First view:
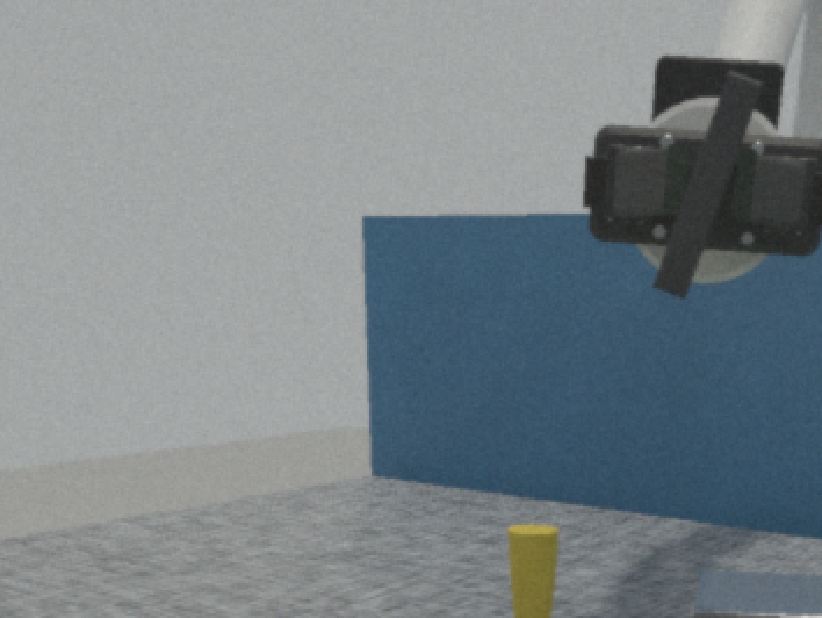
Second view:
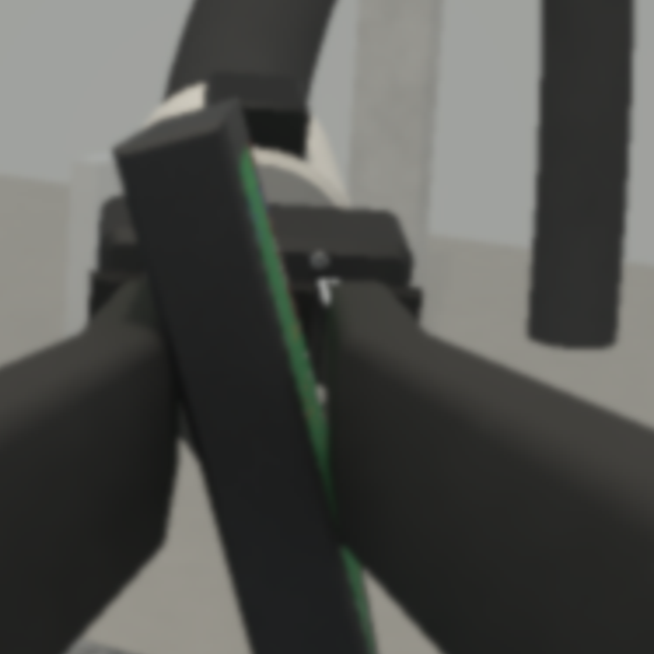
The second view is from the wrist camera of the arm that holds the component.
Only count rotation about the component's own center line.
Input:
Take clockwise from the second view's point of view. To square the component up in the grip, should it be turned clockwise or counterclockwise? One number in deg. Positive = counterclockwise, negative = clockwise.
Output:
-15

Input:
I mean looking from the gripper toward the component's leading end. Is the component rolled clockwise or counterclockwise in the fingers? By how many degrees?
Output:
15° counterclockwise
